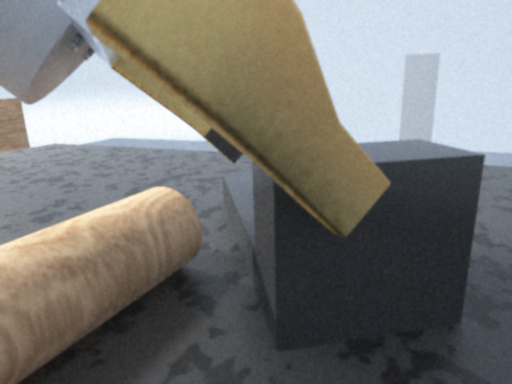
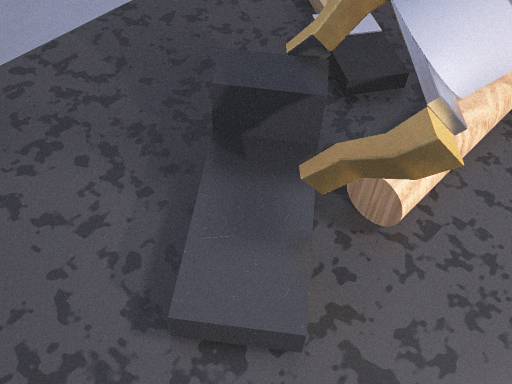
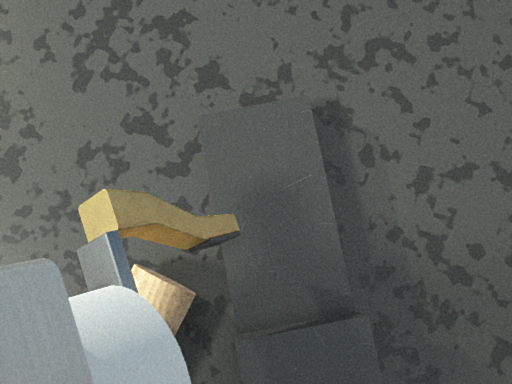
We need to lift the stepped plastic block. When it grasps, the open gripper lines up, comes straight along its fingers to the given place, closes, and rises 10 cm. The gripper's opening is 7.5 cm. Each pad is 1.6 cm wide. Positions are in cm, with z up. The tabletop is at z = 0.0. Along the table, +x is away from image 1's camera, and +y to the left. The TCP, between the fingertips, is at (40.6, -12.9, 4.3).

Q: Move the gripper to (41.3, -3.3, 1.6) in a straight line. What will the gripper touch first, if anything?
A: The stepped plastic block
